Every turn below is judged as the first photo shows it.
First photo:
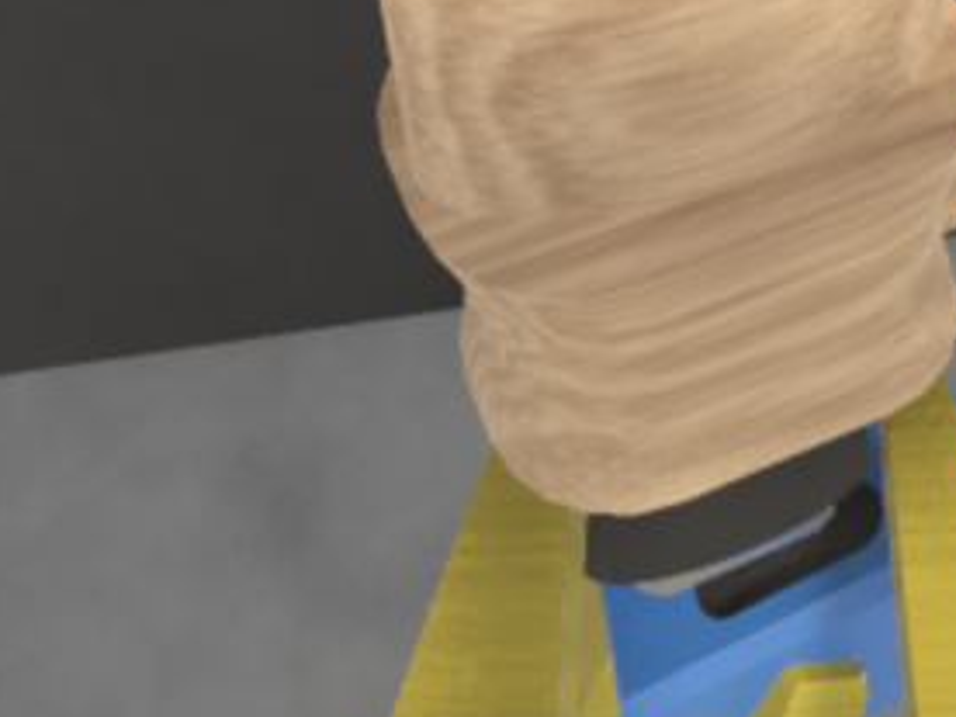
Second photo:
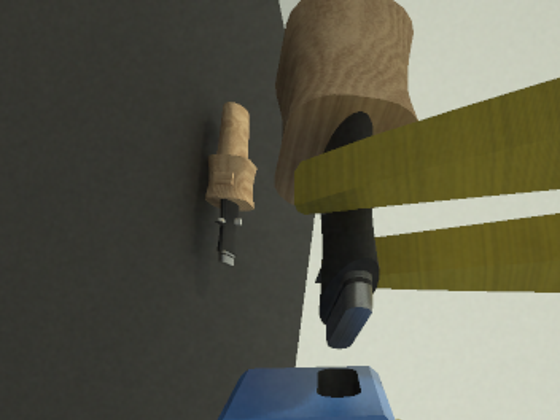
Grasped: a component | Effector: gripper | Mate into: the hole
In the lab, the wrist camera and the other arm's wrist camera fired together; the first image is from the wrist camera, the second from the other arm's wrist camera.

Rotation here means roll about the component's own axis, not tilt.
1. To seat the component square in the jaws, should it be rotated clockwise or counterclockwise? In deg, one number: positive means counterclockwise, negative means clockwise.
-23
